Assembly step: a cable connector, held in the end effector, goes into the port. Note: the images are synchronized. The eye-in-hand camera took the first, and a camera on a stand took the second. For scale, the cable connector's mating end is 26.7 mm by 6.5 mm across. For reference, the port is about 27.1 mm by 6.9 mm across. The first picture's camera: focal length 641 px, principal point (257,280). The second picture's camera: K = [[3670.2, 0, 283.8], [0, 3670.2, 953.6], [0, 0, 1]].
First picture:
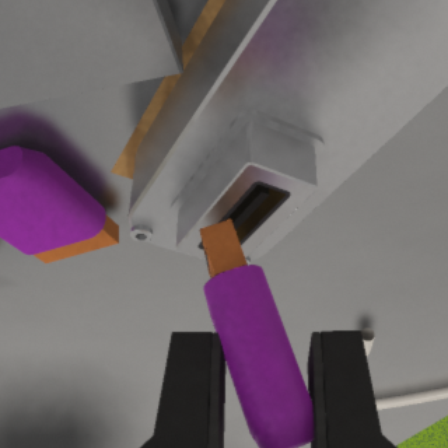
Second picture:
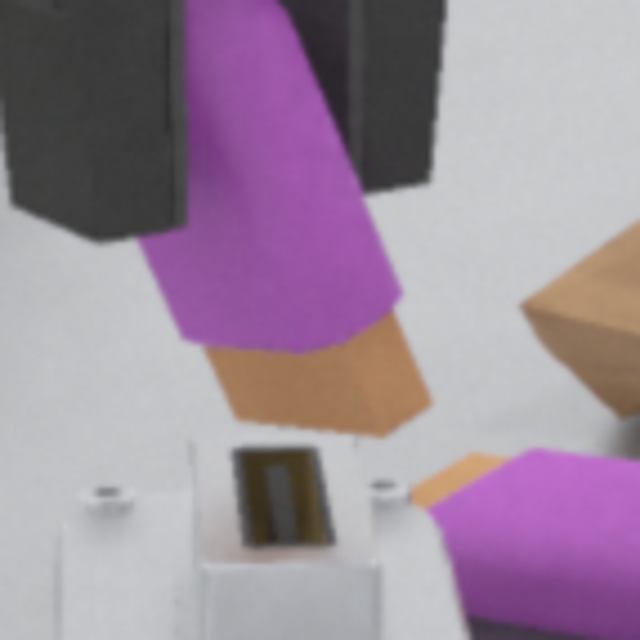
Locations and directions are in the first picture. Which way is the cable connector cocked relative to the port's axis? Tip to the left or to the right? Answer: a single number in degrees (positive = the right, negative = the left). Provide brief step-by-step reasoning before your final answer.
Tip at (218,247)
30 mm back along its center line: (265,379)
If it were straight, that would be at (214,379)
The difference has a component of 51.7 px to the right
At about 5.1 px/mm, that's 51.7 / 5.1 = 10.1 mm
Its rear end leans asin(10.1 / 30) = 20° that way, so its tip points to the left
=> -20
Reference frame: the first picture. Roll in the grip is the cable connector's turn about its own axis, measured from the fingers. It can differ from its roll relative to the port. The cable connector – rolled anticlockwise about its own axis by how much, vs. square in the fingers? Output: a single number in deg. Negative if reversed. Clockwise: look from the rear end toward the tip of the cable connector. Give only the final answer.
-1
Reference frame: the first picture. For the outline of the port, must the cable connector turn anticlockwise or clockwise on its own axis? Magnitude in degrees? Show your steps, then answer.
Across its tip, its midline runs from (204,252) to (233,242)
Matched to the port, that would run from (205,248) to (231,246)
So it's rolled about 31° anticlockwise
=> Clockwise, 31°
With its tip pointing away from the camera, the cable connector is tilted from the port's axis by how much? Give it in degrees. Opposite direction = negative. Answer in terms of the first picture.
-11
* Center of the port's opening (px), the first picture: (241,222)
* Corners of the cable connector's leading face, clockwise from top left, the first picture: (199,228), (230,218), (234,262), (208,271)
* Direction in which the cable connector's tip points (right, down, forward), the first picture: [-0.33, -0.90, 0.28]
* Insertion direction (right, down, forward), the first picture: [0.00, -0.87, 0.50]
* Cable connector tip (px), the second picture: (332,414)
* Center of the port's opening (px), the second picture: (282,495)
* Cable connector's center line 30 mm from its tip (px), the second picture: (207,127)
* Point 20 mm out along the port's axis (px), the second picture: (280,293)
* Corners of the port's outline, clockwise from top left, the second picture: (239,450), (309,448), (327,544), (252,545)
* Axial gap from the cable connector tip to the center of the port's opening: 7.7 mm
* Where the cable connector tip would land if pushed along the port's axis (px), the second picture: (332,490)
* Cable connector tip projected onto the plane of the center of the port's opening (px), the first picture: (219,217)
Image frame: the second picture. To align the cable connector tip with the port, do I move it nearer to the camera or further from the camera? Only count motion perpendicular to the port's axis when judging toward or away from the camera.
Nearer
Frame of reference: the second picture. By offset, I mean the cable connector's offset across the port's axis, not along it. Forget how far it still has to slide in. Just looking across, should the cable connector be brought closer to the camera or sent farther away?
closer
